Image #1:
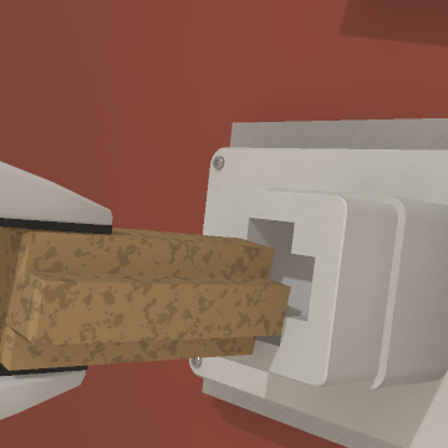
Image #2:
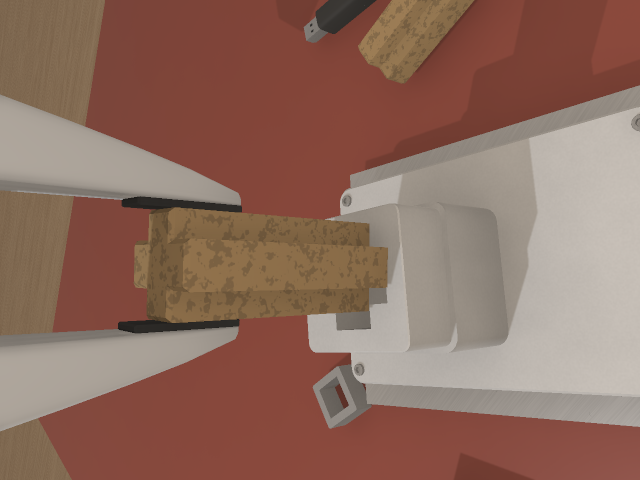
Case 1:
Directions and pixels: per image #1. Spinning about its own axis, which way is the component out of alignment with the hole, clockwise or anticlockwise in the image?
It's out clockwise.

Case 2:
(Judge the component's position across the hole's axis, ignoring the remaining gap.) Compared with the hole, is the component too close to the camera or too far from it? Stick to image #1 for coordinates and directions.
Too far

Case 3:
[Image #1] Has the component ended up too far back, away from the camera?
Yes

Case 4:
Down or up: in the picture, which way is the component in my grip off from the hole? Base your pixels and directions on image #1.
down

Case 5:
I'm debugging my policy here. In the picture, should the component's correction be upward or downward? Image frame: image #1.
Upward

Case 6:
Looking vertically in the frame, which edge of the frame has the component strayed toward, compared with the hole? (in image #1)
The bottom edge
